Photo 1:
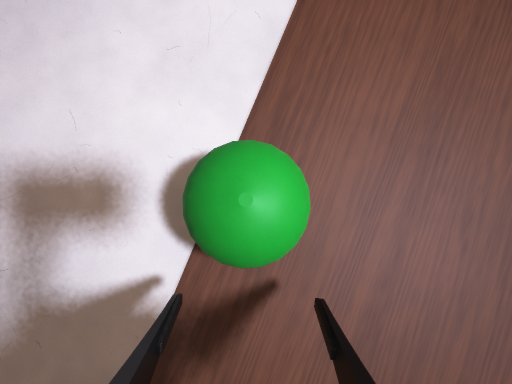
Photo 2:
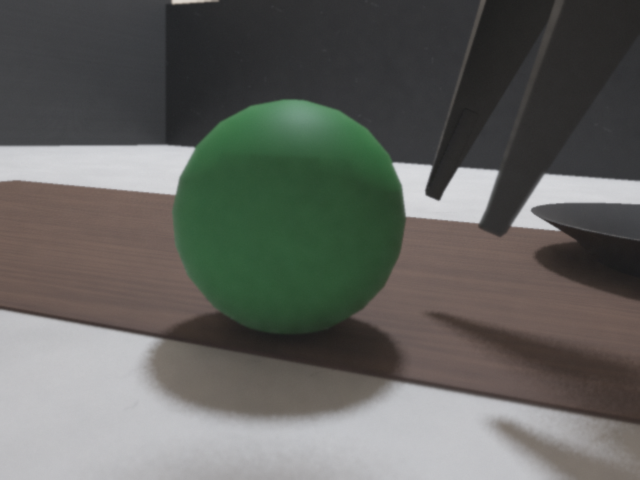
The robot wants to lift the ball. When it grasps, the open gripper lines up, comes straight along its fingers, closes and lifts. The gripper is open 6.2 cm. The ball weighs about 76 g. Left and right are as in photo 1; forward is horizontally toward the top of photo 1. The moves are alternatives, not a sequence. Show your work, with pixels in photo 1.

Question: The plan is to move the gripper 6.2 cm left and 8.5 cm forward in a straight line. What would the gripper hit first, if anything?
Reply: Path of the gripper's tip: (248, 300) to (123, 123)
Height above the table: 3.4 cm to 3.4 cm
After 2.5 cm, a finger hits the ball at (283, 254).
Answer: The ball

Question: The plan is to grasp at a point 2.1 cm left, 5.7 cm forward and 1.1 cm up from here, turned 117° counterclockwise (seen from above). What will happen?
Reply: Open fingertips: (175, 116) and (231, 240)
Their height above the table: 4.5 cm
Way in: a finger hits the ball at (245, 236).
Answer: A finger hits the ball on the way in.
